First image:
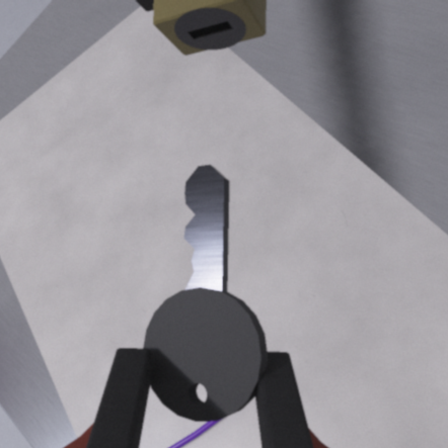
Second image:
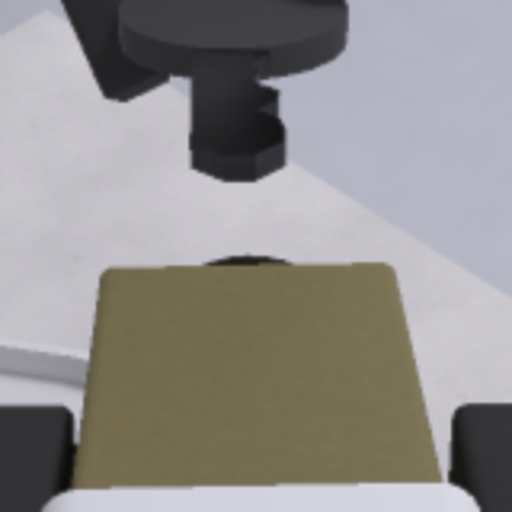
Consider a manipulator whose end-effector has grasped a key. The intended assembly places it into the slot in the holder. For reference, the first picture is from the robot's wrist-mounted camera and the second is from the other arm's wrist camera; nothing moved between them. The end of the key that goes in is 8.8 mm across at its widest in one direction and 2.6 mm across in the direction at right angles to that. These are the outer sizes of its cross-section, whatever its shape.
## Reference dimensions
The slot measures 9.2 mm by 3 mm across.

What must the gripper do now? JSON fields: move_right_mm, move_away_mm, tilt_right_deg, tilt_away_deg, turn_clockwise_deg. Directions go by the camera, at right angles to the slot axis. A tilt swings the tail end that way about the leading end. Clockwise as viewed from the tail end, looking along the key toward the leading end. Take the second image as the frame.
{"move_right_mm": 0.1, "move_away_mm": -0.2, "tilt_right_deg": 0, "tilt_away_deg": 0, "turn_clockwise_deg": 0}
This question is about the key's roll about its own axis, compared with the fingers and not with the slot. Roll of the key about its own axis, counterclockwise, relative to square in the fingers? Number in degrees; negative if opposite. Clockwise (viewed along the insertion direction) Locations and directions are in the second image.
27
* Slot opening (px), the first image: [210, 30]
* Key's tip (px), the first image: [207, 167]
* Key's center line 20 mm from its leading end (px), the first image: [204, 266]
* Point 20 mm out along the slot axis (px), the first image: [207, 123]
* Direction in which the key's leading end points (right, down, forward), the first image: [0.02, -0.99, 0.11]
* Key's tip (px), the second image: [240, 168]
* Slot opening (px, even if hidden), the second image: [248, 349]
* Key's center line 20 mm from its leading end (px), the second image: [236, 81]
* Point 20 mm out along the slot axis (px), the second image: [242, 215]
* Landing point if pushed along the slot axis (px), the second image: [247, 351]
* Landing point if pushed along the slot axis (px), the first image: [210, 30]
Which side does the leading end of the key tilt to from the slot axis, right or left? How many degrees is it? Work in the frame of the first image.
0°
